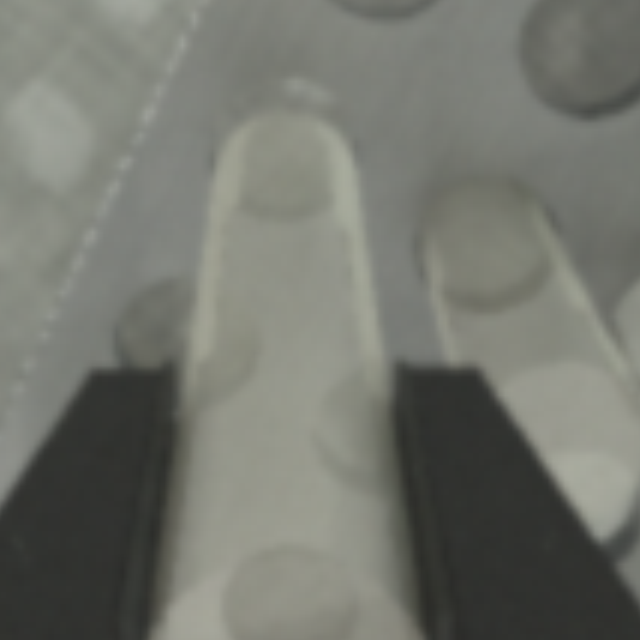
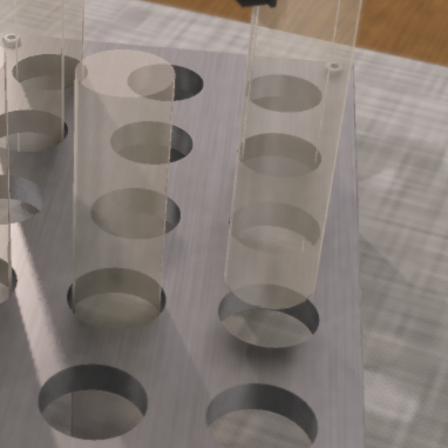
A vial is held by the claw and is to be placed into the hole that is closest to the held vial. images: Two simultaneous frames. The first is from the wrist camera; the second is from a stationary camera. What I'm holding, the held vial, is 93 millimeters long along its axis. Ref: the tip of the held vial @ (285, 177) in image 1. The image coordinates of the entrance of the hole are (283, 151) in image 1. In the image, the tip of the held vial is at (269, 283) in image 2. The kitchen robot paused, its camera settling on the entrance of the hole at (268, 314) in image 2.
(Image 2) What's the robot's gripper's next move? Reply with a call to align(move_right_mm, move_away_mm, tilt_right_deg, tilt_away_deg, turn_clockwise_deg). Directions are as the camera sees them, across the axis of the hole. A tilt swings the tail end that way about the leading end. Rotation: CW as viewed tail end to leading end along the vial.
align(0.7, -0.8, 0, 0, 0)
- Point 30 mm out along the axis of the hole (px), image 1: (283, 237)
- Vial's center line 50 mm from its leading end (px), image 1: (285, 360)
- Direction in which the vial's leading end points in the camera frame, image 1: [-0.02, -0.21, 0.98]
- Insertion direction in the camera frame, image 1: [-0.02, -0.22, 0.98]
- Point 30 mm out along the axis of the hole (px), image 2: (285, 189)
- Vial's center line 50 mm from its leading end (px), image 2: (300, 54)
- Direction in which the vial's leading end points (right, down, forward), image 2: [-0.02, 0.80, 0.60]
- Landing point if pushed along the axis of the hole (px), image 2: (265, 311)
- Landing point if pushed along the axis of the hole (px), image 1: (285, 158)
